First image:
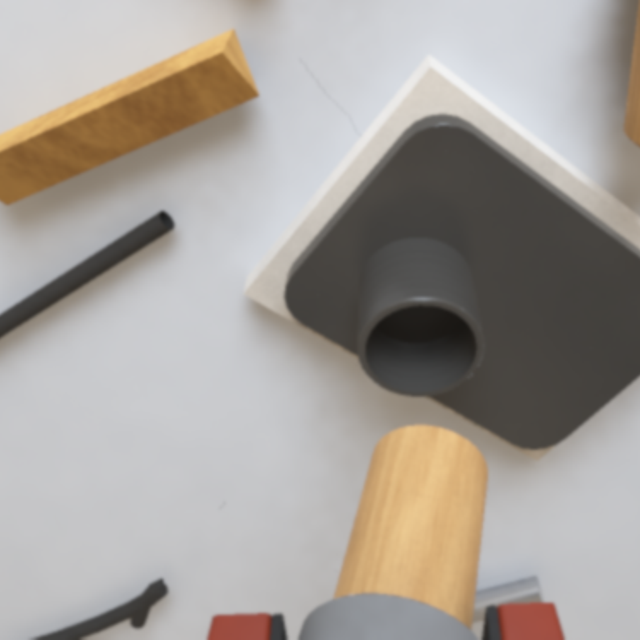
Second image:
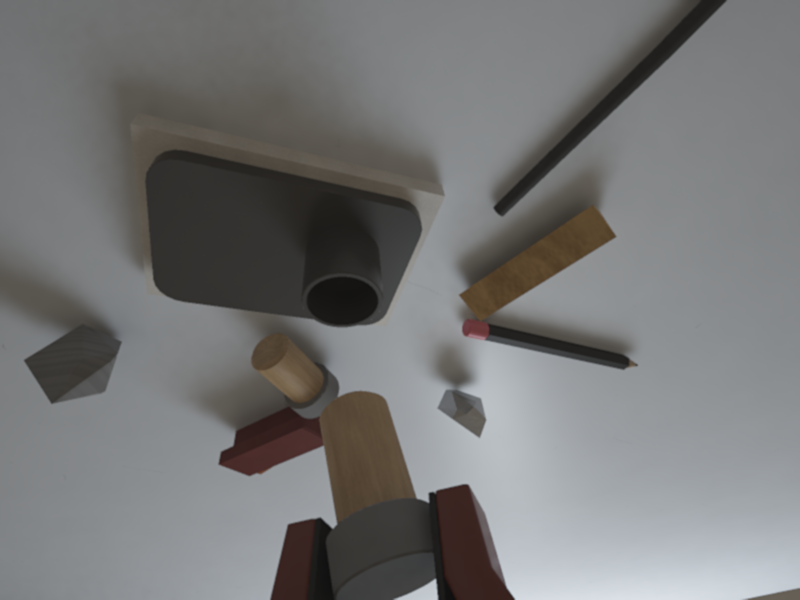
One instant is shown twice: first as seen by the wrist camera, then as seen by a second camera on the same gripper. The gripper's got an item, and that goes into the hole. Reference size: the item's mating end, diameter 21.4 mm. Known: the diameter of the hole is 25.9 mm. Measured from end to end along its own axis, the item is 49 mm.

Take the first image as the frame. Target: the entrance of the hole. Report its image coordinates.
(421, 350)
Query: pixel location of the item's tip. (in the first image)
(431, 460)
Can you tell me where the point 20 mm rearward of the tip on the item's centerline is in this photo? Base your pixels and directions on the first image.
(413, 554)
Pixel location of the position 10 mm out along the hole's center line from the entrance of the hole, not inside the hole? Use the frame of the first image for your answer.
(423, 379)
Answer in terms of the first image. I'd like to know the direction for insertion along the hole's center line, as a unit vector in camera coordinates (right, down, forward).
[-0.05, -0.51, 0.86]
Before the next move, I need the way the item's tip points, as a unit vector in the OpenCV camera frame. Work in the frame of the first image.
[0.16, -0.52, 0.84]
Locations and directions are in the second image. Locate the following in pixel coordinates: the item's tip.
(353, 409)
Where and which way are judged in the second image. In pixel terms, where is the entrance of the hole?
(342, 302)
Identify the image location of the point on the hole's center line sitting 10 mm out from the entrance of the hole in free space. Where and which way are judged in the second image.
(342, 323)
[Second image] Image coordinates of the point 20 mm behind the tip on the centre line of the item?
(367, 467)
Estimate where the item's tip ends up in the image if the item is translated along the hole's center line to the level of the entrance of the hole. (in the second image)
(351, 313)
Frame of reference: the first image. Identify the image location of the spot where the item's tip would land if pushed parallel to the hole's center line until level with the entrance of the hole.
(420, 326)
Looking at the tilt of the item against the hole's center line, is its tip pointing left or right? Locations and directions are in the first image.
Right
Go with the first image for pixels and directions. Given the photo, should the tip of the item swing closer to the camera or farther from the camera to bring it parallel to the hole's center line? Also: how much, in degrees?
0.1° farther
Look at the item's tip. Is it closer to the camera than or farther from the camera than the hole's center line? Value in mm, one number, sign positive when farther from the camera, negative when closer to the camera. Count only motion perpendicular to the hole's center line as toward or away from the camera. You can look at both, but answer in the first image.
-7.0
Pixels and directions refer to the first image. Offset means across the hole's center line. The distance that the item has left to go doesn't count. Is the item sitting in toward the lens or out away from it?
in
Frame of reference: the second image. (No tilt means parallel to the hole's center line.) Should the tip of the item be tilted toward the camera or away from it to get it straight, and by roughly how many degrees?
Toward the camera, 6.0°
